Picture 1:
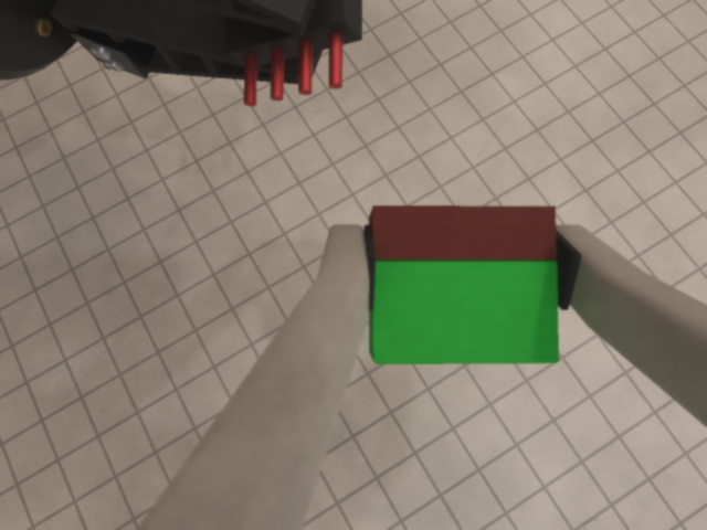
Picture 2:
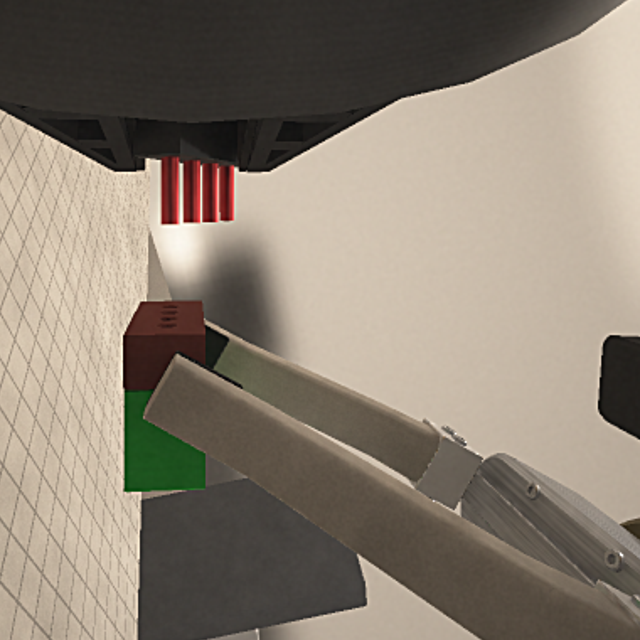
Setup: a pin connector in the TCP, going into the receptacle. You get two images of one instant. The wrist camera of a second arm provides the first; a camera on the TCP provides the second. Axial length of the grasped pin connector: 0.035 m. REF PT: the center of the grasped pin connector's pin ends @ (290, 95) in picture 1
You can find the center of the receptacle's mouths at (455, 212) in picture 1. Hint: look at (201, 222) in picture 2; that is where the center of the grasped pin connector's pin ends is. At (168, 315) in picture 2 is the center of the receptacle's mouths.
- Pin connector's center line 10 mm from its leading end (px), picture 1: (291, 54)
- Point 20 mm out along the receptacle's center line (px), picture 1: (454, 134)
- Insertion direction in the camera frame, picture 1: [0.00, 1.00, -0.06]
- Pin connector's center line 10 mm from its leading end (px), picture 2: (201, 170)
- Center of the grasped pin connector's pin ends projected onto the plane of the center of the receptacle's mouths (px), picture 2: (201, 357)
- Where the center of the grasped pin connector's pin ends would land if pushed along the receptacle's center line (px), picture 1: (290, 206)
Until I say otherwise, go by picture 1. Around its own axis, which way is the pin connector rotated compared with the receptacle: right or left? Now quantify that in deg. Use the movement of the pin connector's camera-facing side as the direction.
28° left
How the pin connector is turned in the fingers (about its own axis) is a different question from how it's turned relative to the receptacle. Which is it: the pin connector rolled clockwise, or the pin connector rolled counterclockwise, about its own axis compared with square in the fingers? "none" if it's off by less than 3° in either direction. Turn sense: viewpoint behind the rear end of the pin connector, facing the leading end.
Clockwise
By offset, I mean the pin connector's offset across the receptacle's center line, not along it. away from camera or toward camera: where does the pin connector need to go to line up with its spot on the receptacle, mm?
away from camera, 11.0 mm
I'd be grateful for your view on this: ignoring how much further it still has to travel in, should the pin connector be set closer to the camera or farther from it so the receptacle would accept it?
farther
